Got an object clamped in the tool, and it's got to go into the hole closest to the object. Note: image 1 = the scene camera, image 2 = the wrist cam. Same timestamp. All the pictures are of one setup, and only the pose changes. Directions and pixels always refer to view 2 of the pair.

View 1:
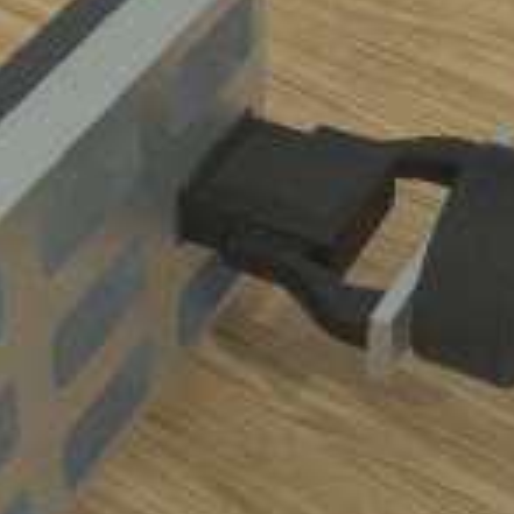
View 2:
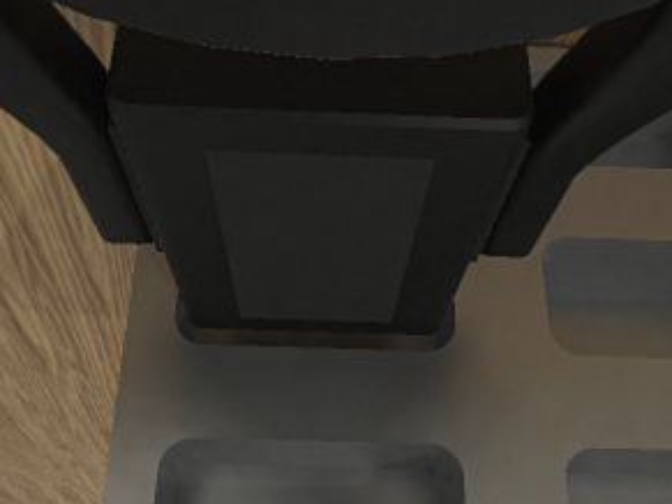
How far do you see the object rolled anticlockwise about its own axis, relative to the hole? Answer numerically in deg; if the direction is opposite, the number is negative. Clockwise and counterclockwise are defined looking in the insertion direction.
0

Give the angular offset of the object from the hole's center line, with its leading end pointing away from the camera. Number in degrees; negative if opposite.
0

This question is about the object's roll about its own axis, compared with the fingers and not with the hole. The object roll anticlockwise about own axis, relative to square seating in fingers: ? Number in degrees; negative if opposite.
0

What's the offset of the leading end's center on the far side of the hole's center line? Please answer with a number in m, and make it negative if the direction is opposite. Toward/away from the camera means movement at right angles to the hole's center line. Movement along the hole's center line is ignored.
0.0000
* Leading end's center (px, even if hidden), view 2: [317, 284]
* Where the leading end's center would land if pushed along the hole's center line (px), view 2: [317, 285]

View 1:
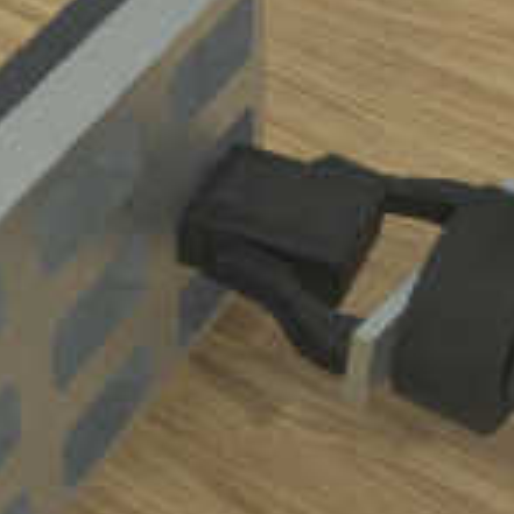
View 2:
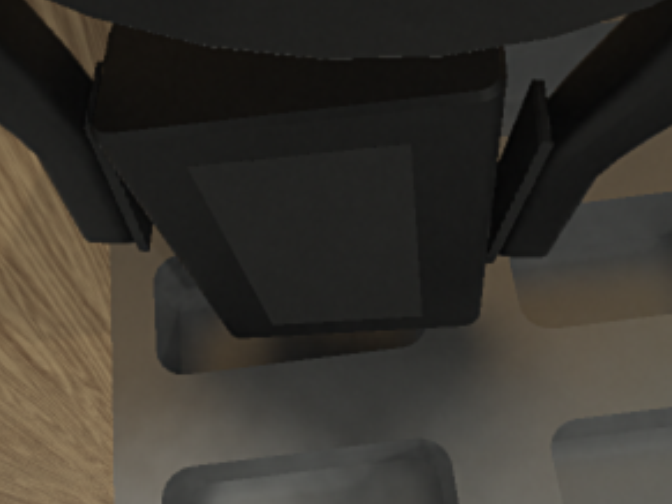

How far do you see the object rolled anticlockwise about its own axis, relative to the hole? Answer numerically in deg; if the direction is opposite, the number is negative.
-7

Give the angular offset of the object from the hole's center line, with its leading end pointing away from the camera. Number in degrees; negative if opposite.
-5

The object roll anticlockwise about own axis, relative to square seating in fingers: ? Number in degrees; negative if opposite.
0
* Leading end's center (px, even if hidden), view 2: [351, 285]
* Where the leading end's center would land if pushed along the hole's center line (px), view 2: [351, 293]

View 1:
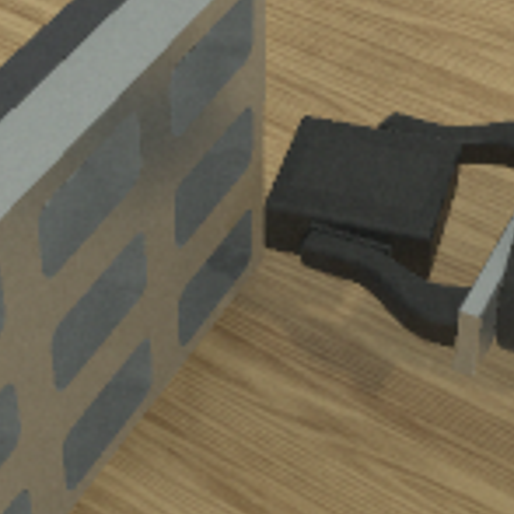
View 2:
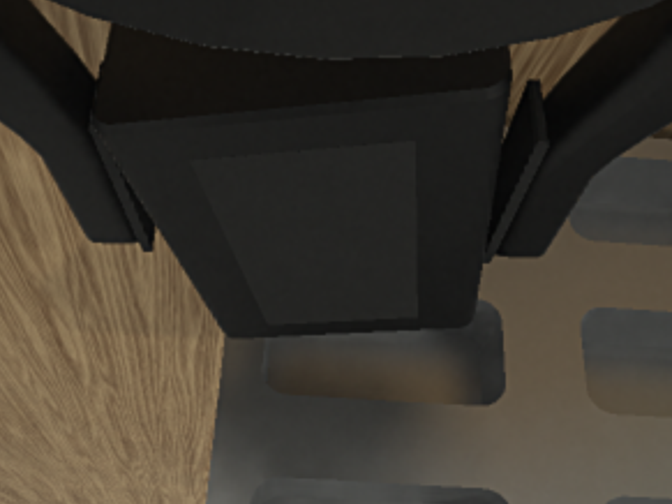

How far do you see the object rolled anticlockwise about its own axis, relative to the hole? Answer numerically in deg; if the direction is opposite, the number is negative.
2

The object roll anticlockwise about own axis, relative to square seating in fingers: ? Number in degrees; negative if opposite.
0

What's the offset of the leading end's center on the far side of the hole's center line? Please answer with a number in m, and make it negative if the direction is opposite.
0.0002
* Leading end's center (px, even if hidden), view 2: [345, 287]
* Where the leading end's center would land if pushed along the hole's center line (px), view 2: [338, 333]

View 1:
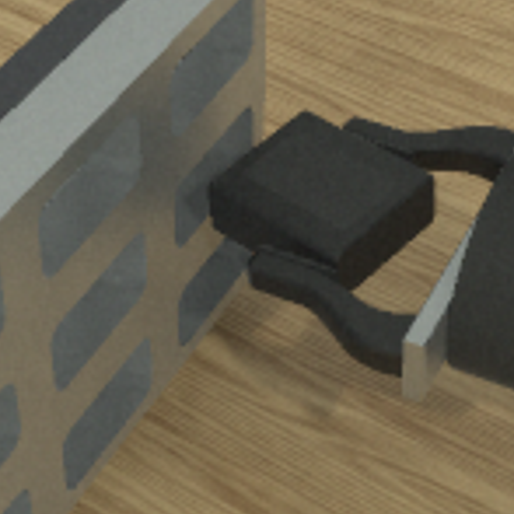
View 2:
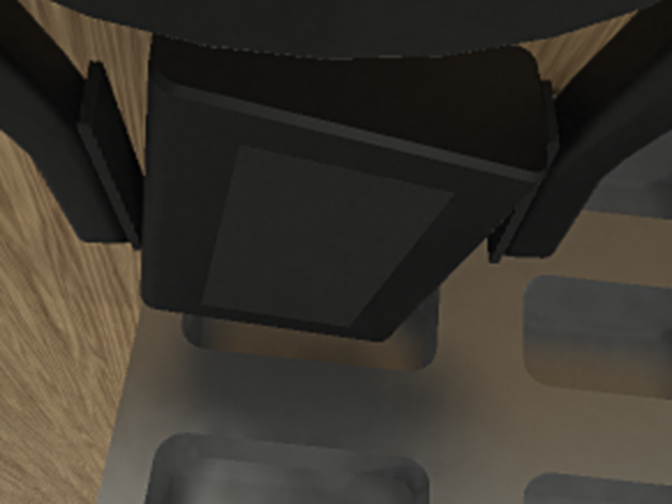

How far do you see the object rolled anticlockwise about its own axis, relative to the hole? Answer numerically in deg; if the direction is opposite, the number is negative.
5

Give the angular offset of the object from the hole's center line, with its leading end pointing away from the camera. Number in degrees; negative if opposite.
3

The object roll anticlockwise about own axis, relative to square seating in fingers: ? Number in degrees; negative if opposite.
0

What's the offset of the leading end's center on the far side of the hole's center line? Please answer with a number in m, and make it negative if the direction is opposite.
-0.0010
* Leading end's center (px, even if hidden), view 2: [273, 278]
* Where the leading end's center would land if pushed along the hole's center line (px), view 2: [276, 309]

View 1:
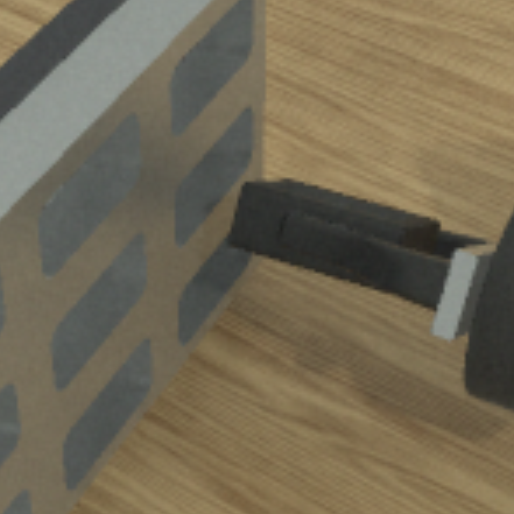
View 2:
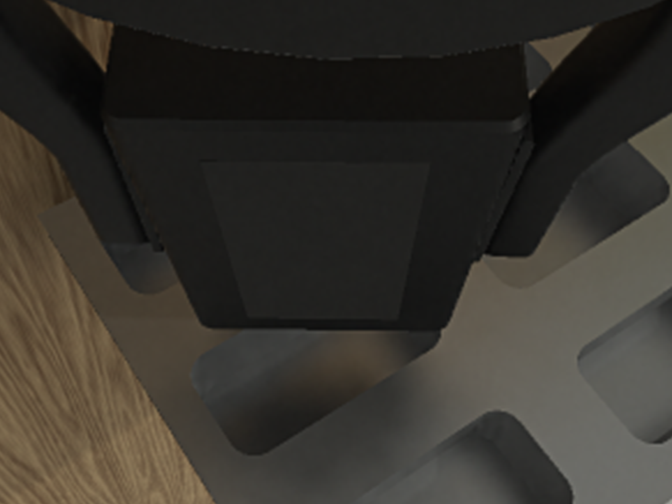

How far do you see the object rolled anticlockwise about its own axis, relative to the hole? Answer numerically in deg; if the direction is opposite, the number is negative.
-35

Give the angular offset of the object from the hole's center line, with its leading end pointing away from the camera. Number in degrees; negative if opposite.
2

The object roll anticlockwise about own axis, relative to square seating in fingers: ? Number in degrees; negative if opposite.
0

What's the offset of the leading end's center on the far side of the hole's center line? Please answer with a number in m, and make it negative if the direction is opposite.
0.0056
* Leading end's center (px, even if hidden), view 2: [324, 282]
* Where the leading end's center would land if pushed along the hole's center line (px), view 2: [322, 325]
